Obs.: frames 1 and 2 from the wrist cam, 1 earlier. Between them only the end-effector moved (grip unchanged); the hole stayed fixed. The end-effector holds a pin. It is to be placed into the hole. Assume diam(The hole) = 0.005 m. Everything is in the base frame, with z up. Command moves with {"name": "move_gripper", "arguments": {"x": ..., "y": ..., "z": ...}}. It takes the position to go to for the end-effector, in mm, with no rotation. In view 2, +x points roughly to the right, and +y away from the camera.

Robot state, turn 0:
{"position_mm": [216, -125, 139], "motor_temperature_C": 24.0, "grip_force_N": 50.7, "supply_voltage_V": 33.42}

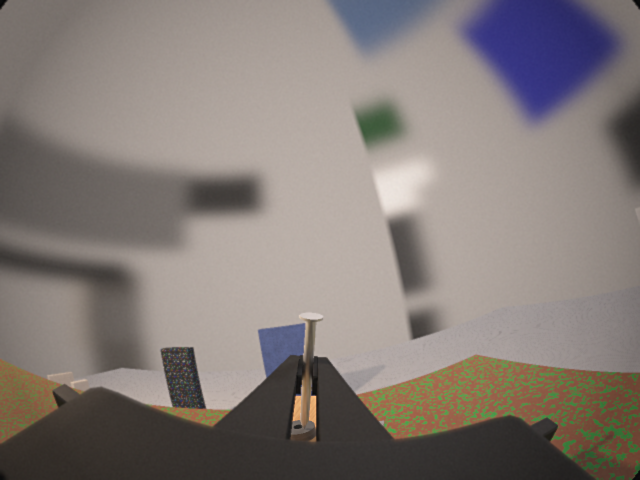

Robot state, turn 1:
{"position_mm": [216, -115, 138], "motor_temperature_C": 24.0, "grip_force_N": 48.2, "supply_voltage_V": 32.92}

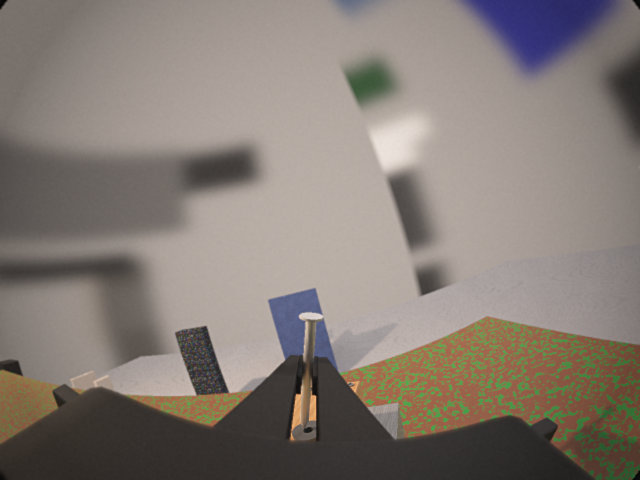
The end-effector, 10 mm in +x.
{"name": "move_gripper", "arguments": {"x": 226, "y": -115, "z": 138}}

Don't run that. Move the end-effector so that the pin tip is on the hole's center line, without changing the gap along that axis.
{"name": "move_gripper", "arguments": {"x": 218, "y": -117, "z": 138}}

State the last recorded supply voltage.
32.92 V
